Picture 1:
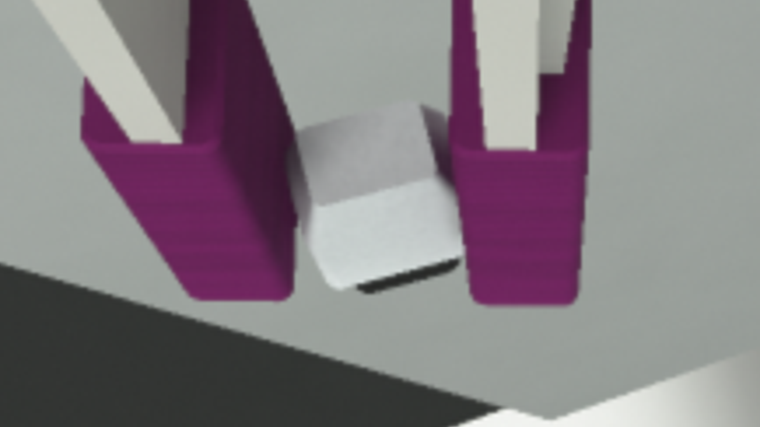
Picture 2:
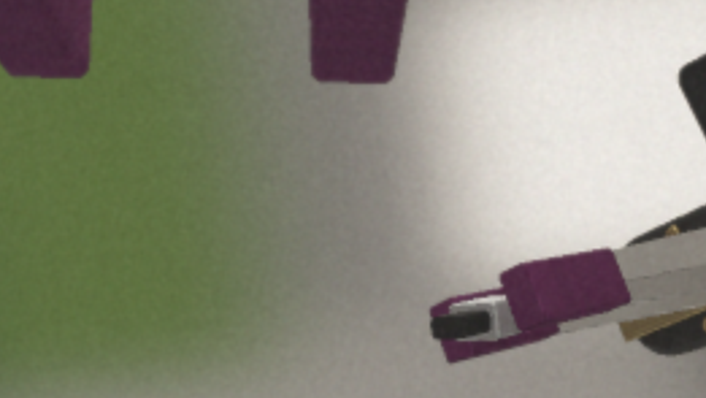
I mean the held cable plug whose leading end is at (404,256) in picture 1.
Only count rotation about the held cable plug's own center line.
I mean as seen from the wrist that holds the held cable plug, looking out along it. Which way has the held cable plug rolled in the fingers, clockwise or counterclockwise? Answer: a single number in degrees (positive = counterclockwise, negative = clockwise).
16

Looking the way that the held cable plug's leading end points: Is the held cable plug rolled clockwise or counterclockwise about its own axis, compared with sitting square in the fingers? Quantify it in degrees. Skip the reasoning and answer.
Counterclockwise, 16 degrees
